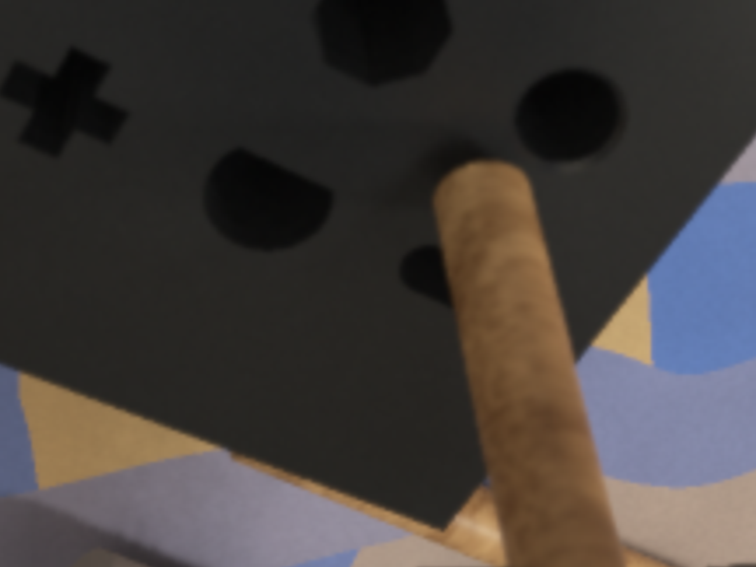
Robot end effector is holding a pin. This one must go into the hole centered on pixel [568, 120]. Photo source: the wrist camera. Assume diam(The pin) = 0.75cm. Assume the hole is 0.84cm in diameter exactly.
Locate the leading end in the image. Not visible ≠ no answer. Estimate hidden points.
[480, 188]

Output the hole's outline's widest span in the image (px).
107 px

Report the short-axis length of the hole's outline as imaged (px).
91 px

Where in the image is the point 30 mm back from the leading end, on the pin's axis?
[556, 525]

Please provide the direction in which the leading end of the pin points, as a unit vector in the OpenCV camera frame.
[-0.18, -0.73, 0.66]

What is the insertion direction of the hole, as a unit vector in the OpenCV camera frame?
[-0.16, -0.52, 0.84]

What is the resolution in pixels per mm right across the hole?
12.8

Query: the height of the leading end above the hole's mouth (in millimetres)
2.3 mm

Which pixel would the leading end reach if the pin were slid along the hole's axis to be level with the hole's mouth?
[476, 174]

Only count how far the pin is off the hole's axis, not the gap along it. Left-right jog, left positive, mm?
-8.2 mm

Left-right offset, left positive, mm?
8.2 mm

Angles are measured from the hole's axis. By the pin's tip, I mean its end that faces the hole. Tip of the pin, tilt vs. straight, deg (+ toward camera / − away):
16°

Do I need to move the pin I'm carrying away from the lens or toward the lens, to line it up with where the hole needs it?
I need to move it toward the lens.

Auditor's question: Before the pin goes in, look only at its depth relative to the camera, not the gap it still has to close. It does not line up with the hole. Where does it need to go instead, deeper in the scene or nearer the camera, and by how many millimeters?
Nearer the camera, 2.0 mm

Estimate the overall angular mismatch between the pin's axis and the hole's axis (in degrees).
16°
